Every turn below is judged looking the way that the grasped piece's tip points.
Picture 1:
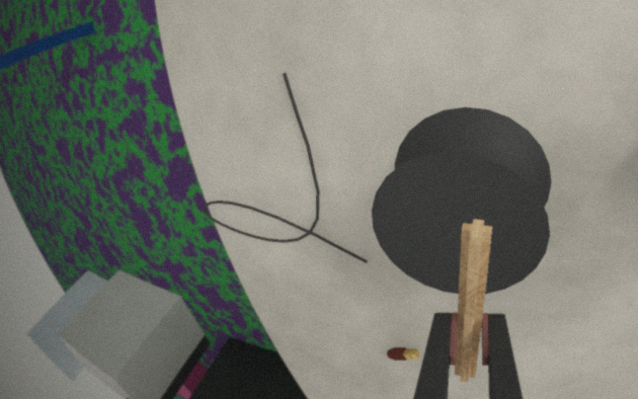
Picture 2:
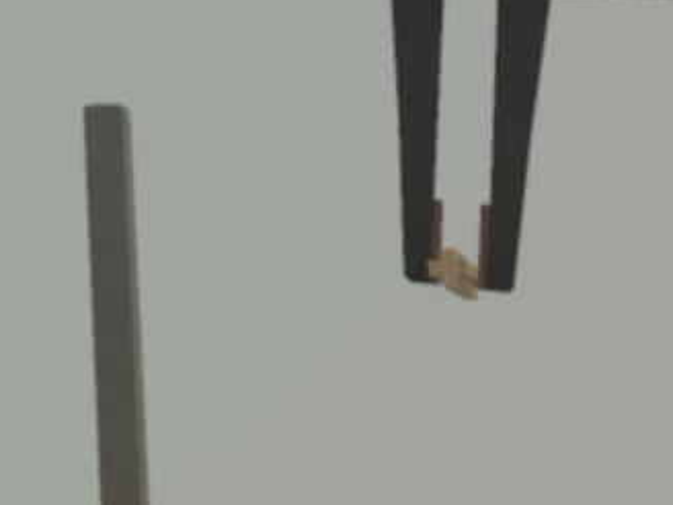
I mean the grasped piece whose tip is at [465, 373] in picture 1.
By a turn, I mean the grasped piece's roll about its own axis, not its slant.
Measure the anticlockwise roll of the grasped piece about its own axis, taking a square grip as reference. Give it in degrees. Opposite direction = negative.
-6.9
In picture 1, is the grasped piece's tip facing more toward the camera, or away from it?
away
